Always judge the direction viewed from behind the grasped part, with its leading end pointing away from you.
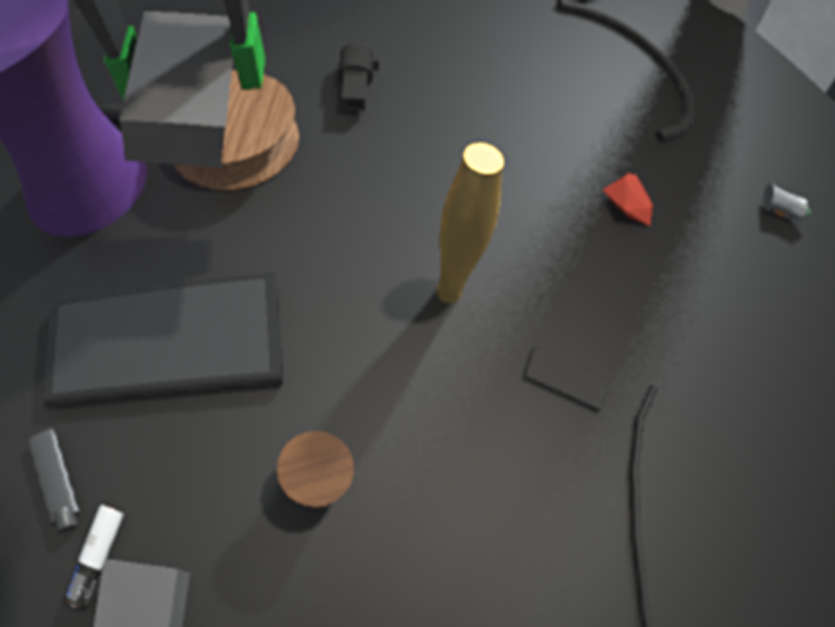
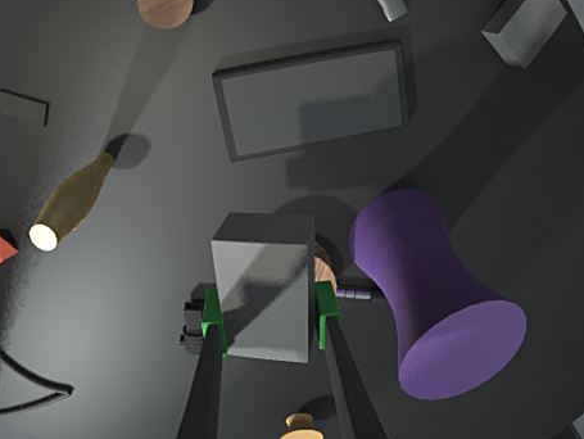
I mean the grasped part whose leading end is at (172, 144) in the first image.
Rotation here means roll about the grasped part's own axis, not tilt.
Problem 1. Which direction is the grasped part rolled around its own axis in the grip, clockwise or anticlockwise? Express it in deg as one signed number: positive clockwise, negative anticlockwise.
-14
